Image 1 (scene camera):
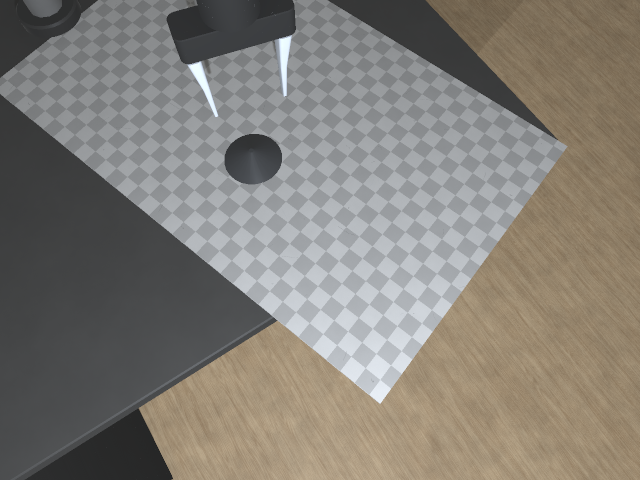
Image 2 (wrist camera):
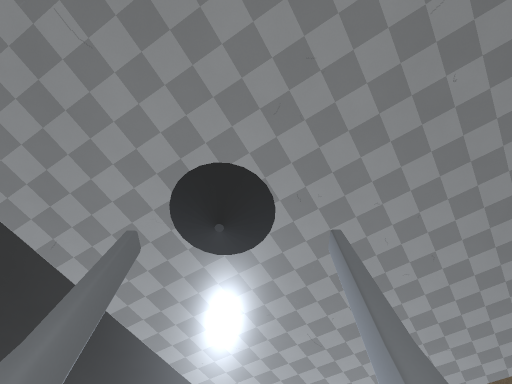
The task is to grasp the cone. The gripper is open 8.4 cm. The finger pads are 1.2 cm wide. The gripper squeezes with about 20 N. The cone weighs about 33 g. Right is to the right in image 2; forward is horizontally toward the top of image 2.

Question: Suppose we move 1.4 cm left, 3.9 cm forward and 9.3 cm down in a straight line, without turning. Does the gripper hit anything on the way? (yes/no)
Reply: yes
